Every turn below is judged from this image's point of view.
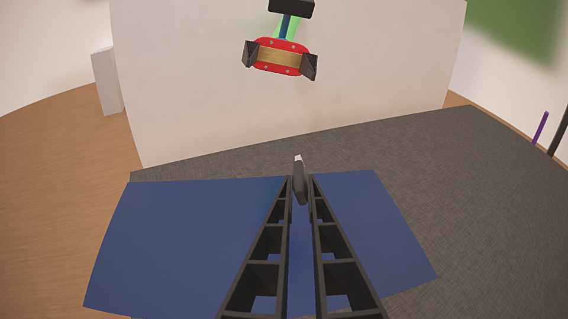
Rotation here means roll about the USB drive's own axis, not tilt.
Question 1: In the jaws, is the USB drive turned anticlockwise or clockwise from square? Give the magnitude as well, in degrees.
Anticlockwise, 18.5°
